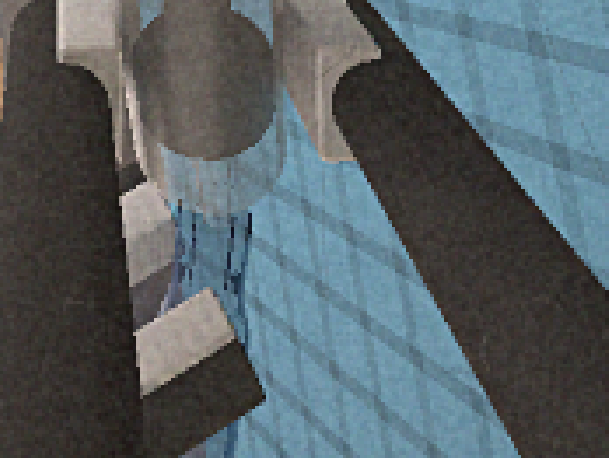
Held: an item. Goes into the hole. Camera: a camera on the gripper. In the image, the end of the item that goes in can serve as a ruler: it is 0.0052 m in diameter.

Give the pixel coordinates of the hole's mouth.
(214,215)
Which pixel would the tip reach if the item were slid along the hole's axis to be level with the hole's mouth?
(217,216)
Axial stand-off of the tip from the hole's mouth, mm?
0.4 mm
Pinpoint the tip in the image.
(217,214)
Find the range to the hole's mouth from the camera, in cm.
17.9 cm
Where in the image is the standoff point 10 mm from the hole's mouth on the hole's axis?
(218,174)
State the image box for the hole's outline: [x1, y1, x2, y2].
[194, 196, 235, 236]
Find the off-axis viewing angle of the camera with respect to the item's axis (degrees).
28.1°
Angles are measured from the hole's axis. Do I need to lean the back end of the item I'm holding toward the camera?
No.
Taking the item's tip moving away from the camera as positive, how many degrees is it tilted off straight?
4.3°
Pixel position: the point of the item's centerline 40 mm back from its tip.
(200,45)
